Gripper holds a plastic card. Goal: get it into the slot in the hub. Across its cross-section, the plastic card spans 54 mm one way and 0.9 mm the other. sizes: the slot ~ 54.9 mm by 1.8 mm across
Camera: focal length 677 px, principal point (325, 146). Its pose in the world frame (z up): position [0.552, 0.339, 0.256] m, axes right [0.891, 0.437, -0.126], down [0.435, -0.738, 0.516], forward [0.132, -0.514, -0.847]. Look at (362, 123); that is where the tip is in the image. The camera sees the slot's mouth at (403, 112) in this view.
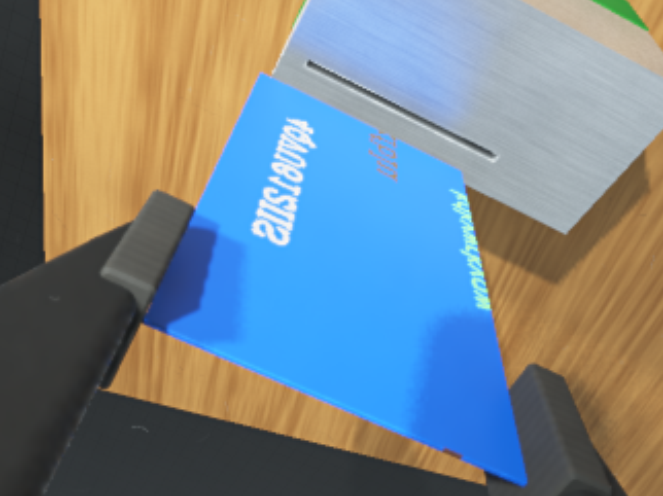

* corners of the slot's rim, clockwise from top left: (310, 61), (495, 155), (492, 160), (307, 67)
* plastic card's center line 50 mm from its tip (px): (354, 243)
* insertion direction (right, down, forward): [0.13, -0.52, 0.85]
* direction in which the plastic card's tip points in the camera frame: [0.08, -0.44, 0.89]
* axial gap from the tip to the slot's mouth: 12.2 mm
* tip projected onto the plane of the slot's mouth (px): (366, 100)
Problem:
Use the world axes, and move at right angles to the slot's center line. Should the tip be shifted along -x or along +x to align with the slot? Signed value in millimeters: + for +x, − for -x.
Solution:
9.8
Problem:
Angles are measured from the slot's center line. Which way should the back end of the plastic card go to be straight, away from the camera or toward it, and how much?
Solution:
Away from the camera, 5 degrees.
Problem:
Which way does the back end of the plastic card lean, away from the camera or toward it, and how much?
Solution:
Toward the camera, 5 degrees.
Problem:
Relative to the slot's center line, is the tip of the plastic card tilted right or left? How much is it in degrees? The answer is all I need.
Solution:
left, 2°
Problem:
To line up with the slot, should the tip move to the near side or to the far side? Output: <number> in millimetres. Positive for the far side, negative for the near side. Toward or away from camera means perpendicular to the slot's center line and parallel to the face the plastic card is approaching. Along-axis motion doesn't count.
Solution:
2.2
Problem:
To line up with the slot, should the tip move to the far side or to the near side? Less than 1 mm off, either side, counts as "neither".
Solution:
far side
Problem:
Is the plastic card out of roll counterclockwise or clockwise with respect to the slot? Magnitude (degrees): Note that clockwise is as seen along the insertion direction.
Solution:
0°
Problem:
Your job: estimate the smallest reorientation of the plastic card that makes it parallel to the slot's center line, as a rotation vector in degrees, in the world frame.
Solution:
[6, 0, 0]
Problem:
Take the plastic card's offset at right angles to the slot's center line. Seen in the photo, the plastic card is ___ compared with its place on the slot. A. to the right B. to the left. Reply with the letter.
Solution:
B
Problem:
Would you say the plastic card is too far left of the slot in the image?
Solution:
Yes
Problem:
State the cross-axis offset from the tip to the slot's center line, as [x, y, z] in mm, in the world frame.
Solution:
[9.8, 1.8, 0.0]
